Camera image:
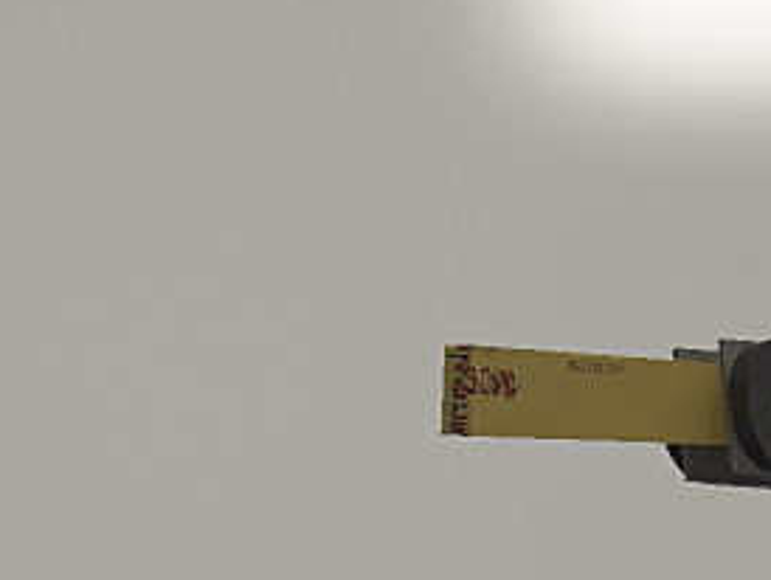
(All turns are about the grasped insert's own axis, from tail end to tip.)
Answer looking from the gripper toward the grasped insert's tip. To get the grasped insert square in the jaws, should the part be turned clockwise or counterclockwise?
Clockwise
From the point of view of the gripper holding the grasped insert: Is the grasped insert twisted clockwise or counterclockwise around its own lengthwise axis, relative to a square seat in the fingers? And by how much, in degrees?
10° counterclockwise
